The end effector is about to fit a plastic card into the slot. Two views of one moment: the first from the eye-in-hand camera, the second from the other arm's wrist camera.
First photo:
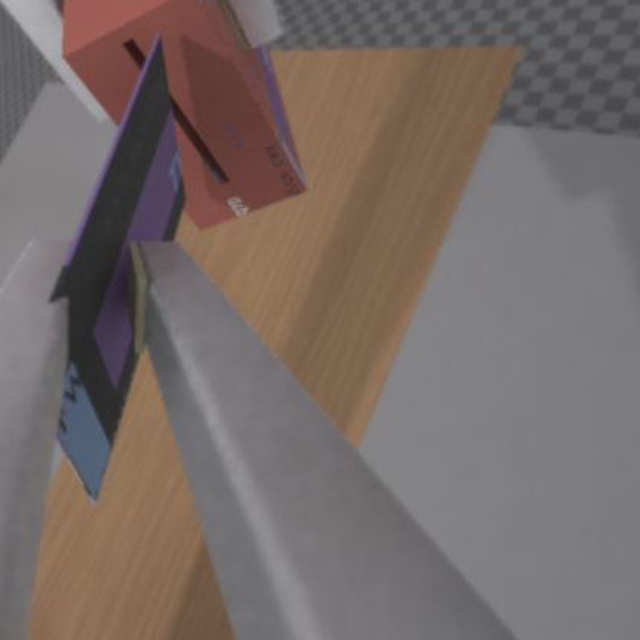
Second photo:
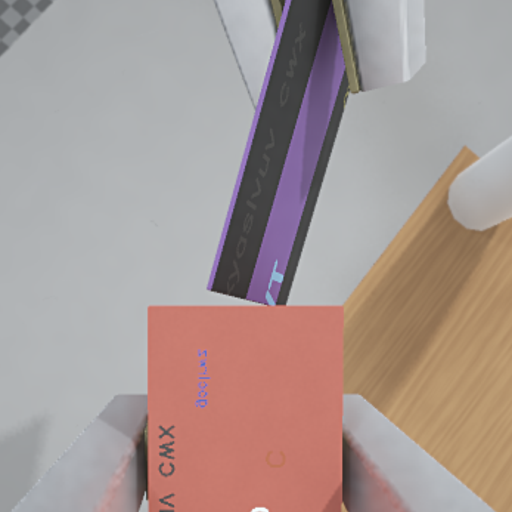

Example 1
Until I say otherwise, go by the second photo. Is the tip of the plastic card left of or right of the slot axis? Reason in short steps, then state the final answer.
Leading end at [252, 301], slot at [245, 319]
Gap along the axis ≈ 3.8 mm
Pushed straight in, it lands at [252, 319]
Its miss has a component of 7.0 px right
Scale that way ≈ 4.58 px/mm
Offset = 7.0 / 4.58 = 1.5 mm
So: right

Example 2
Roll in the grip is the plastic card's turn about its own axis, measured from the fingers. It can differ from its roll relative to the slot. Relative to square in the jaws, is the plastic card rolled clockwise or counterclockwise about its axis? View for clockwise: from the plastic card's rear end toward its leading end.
counterclockwise

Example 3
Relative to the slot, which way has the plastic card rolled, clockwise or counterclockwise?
clockwise

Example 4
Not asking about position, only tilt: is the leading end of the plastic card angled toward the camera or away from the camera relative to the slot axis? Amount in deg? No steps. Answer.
away, 7 degrees

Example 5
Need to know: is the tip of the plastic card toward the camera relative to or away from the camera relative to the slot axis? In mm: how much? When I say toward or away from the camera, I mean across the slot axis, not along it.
toward, 2.4 mm

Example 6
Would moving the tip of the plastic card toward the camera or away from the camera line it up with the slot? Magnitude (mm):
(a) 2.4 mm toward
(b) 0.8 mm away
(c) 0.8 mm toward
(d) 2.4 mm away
d

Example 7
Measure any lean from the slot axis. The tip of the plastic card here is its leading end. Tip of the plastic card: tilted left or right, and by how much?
Left by 16°

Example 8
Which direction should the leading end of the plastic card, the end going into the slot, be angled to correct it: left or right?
right
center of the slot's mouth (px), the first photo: [181, 119]
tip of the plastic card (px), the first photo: [173, 125]
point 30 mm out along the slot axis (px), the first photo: [192, 207]
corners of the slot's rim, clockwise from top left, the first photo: [121, 43], [132, 38], [230, 181], [221, 185]
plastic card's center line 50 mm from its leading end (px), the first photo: [118, 286]
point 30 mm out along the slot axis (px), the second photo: [245, 181]
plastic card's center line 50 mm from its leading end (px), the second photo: [321, 62]
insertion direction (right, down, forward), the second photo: [0.00, 1.00, 0.04]
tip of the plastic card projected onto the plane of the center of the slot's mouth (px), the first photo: [172, 115]

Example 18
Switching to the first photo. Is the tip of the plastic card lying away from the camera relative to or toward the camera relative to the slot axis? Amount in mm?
toward, 1.8 mm

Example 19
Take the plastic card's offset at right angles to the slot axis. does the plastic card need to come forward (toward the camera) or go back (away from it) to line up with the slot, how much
back, 1.8 mm
